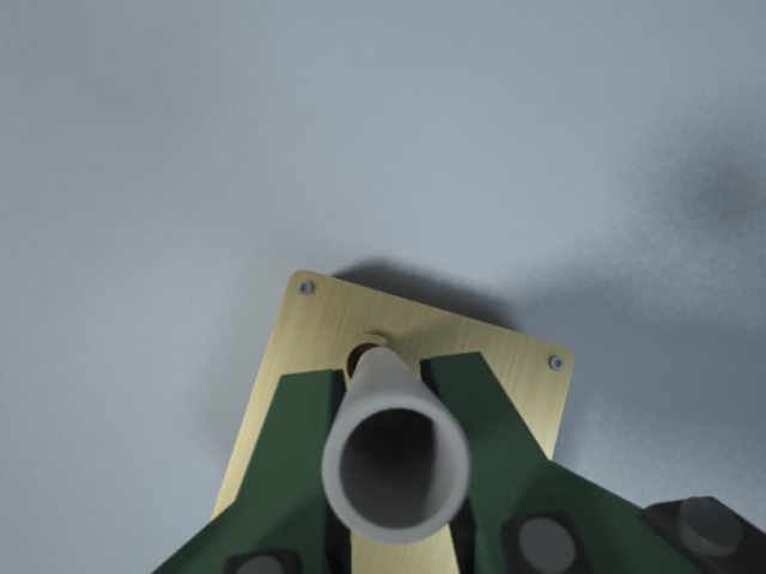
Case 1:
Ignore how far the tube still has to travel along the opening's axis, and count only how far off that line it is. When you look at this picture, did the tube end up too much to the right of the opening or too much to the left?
right
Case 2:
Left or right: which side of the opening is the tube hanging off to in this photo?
right
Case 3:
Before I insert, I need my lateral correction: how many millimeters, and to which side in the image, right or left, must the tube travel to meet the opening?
3.0 mm, left
